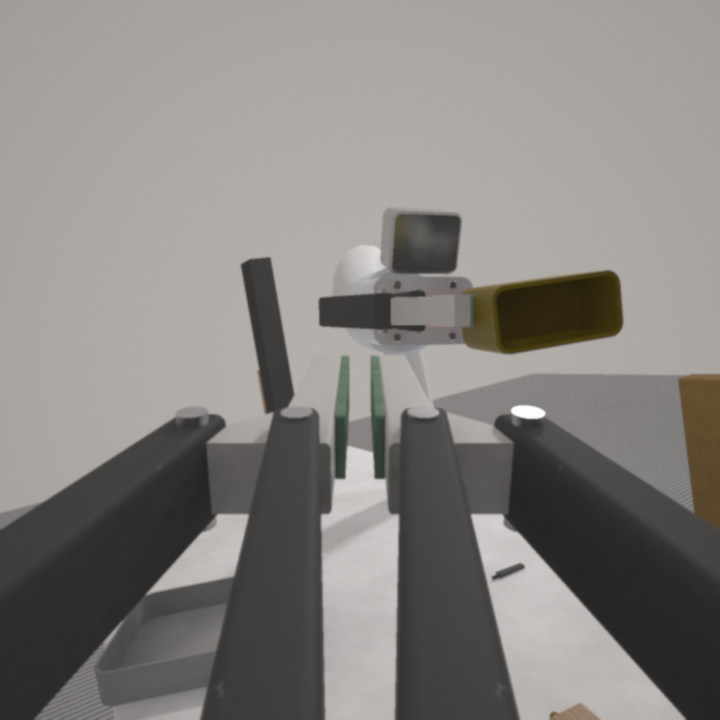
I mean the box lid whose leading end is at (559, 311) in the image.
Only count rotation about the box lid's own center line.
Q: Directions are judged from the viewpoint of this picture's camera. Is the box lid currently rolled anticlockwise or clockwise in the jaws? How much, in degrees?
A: 7.6° anticlockwise
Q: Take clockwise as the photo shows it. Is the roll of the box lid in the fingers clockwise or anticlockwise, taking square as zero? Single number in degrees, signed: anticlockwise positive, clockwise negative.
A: 7.6
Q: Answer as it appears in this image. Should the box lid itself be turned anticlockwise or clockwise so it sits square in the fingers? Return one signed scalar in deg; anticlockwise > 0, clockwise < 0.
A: -7.6
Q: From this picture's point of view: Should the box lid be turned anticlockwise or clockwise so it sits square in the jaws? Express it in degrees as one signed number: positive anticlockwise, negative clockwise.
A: -7.6
